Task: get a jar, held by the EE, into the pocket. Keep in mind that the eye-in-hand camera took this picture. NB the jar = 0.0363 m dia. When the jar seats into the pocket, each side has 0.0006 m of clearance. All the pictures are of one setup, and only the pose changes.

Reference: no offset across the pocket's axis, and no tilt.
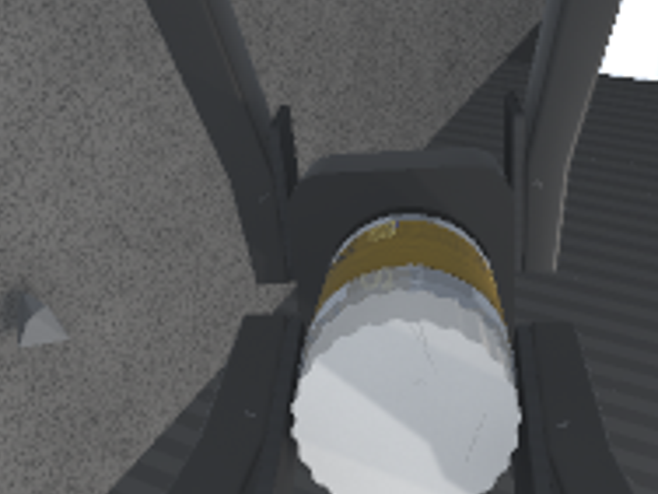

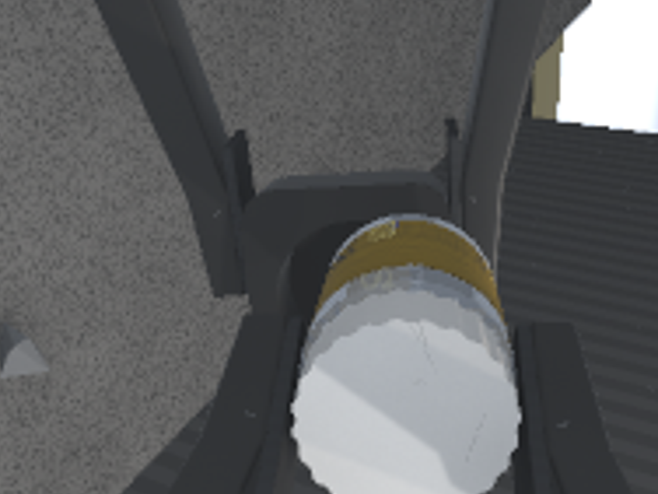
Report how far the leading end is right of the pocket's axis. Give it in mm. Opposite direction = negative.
+12
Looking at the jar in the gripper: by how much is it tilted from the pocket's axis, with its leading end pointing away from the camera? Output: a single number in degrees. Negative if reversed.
-4
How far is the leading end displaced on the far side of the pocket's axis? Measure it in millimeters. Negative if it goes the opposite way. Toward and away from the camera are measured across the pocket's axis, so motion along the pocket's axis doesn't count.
-7
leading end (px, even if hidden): (410, 292)

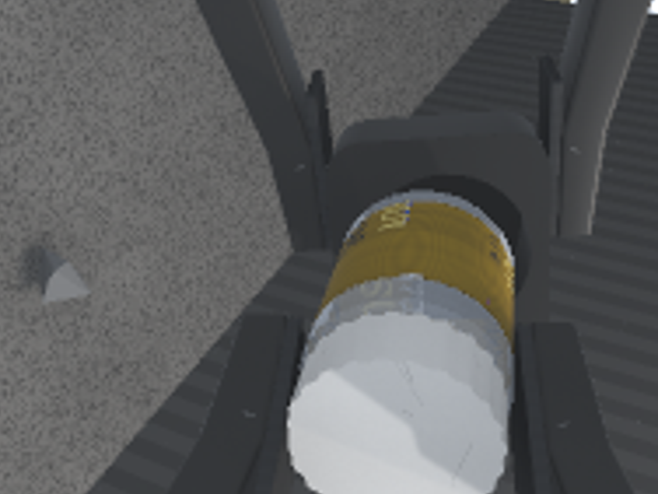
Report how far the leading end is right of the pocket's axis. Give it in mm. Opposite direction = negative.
-4
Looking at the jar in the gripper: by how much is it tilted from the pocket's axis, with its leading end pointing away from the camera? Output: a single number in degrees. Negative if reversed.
-7
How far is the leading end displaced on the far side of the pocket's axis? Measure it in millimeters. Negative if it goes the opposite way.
-1
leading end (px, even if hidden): (427, 264)

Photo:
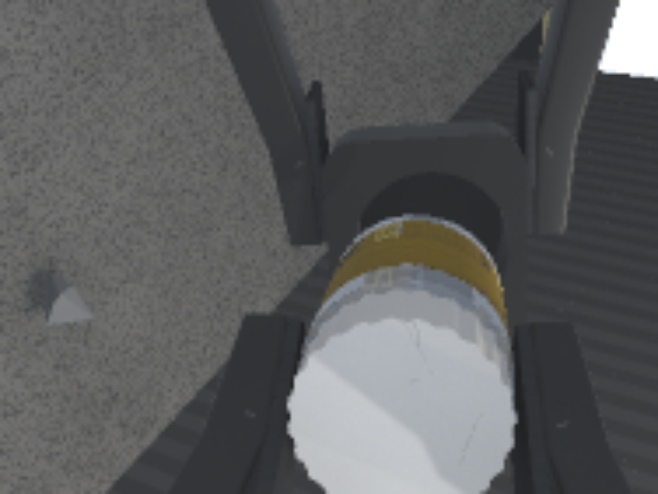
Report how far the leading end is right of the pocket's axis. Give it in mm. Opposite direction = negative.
-4
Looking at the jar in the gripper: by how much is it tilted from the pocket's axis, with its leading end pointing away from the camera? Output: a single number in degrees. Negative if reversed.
0
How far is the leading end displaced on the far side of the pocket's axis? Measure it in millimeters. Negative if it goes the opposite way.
+3
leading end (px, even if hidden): (417, 293)

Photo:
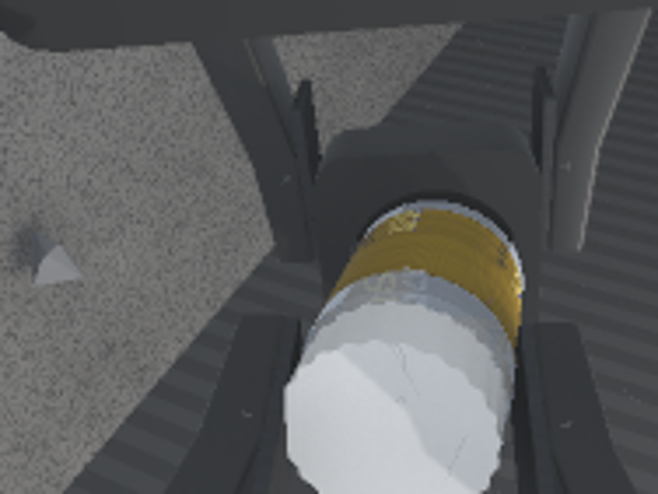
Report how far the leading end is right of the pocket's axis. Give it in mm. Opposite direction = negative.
+1
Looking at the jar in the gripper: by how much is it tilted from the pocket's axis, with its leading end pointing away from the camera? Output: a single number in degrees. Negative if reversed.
+1
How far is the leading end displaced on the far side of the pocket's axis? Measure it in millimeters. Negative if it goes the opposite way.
0
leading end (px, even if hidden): (438, 276)

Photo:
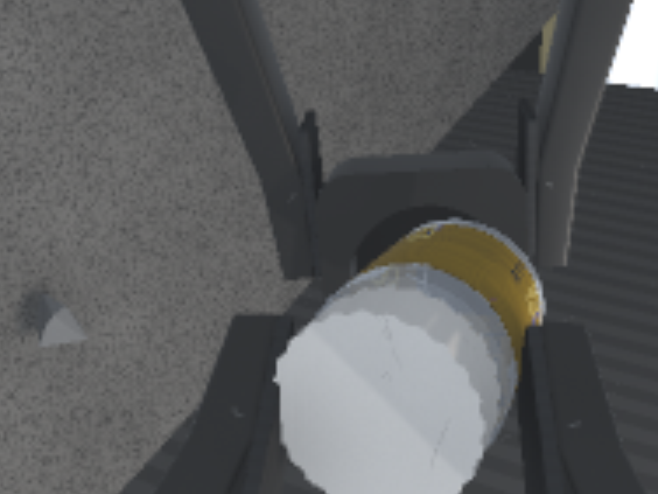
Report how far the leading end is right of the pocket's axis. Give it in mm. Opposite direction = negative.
+7
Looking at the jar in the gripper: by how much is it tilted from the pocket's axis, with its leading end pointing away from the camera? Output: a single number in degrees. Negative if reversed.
+3
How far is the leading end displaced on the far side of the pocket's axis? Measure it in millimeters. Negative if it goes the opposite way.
-1
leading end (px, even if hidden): (460, 299)

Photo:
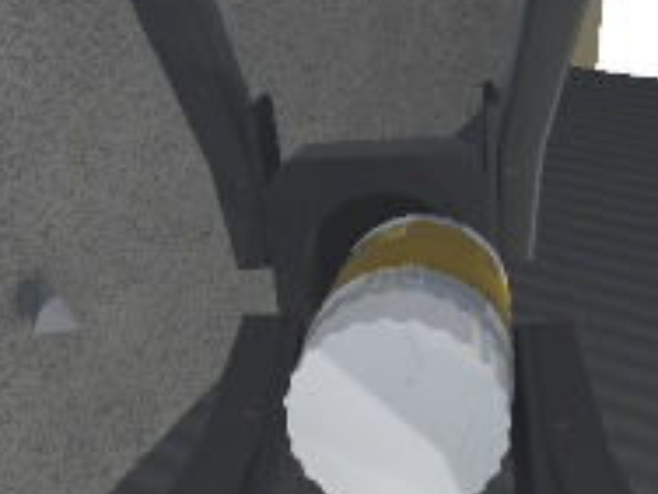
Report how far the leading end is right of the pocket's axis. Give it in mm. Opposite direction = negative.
+9
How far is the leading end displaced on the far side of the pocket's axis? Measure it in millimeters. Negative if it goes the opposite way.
+1
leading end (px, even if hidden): (424, 293)

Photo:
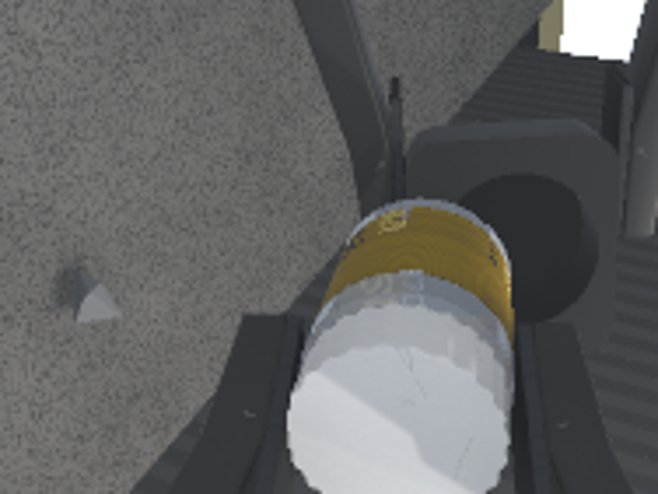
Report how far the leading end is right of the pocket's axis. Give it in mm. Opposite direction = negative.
-21
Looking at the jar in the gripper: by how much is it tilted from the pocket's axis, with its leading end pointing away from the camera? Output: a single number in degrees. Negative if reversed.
-5
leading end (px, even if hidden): (425, 274)
